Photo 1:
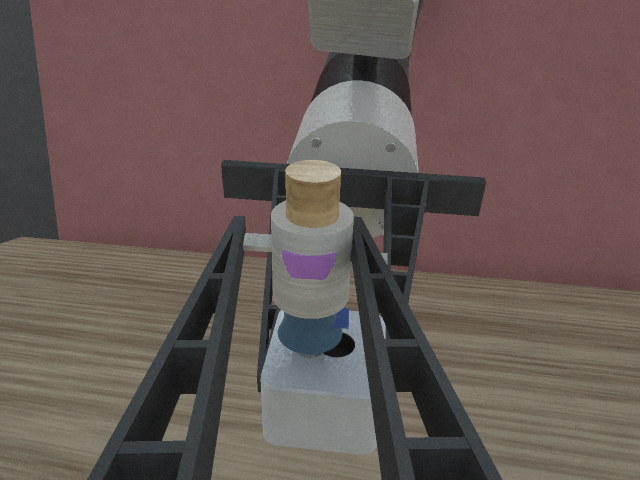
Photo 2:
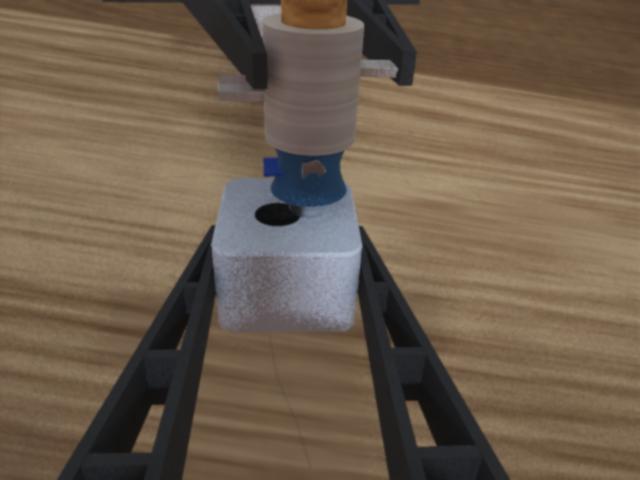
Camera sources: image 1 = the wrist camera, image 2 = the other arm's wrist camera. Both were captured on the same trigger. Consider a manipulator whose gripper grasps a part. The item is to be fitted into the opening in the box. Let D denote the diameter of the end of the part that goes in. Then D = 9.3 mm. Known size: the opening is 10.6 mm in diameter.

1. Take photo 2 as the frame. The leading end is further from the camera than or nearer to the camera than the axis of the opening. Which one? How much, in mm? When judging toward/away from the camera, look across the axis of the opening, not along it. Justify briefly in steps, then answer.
Photo 2: leading end at (308,208), opening at (277,214)
Photo 1: leading end at (309,347), opening at (335,343)
Let g be the gap along the axis, d the offset away from photo 2's camera, and s the offset to the right in photo 2
s ≈ 7.3 mm
In photo 2 it looks 1.3 mm out along the axis: 0.86 g + 0.51 d - 0.02 s = 1.3
In photo 1 it looks -1.3 mm out along the axis: 0.75 g - 0.67 d + 0.04 s = -1.3
Solving: g = 0.2 mm, d = 2.6 mm
Answer: 2.6 mm further
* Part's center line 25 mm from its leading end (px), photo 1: (311,275)
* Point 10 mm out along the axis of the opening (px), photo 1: (337,316)
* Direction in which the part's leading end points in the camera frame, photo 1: [-0.03, 0.86, 0.52]
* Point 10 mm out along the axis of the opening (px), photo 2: (277,176)
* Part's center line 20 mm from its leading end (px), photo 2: (310,130)
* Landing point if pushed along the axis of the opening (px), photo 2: (308,209)
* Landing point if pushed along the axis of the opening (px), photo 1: (309,347)

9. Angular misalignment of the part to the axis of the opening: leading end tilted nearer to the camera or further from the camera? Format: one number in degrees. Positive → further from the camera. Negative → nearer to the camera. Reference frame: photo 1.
0

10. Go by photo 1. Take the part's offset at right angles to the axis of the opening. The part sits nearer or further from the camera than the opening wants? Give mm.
Nearer, 2.0 mm.

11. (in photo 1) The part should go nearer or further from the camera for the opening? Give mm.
Further, 2.0 mm.
